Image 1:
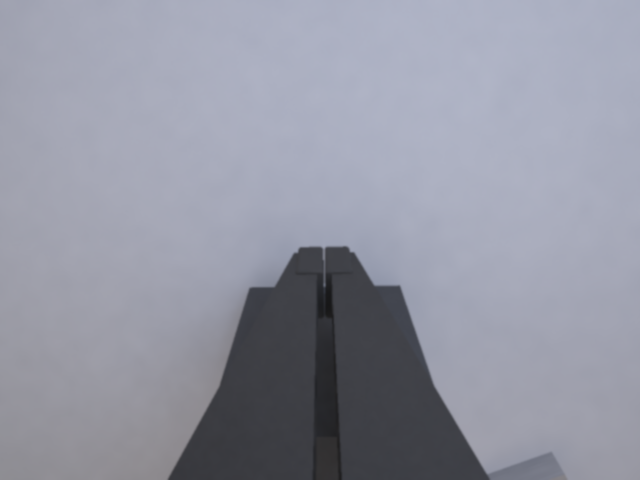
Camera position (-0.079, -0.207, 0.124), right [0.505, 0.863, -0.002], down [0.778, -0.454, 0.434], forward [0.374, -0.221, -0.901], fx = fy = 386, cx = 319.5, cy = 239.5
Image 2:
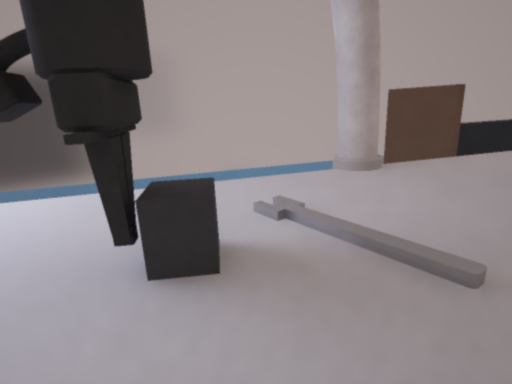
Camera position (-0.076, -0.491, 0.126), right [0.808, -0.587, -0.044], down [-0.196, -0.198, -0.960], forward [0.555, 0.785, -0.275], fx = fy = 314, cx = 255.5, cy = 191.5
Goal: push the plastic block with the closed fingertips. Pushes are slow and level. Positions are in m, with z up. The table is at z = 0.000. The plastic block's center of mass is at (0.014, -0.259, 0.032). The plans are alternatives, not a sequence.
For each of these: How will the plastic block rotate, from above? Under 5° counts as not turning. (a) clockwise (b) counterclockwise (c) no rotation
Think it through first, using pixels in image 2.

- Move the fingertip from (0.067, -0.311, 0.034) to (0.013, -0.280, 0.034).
Center of mass: (183, 224)
Path: (274, 223) to (193, 230)
Looking along the push, its line passes 0.019 m left of the center of mass.
Pushing on the left turns it clockwise.
Answer: a

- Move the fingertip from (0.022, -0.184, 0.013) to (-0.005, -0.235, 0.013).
Center of mass: (183, 224)
Path: (164, 219) to (154, 242)
Looking along the push, its line passes 0.027 m right of the center of mass.
Pushing on the right turns it counterclockwise.
Answer: b

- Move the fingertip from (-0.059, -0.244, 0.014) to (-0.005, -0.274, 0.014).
Center of mass: (183, 224)
Path: (86, 266) to (171, 258)
Looking along the push, its line passes 0.023 m right of the center of mass.
Pushing on the right turns it counterclockwise.
Answer: b
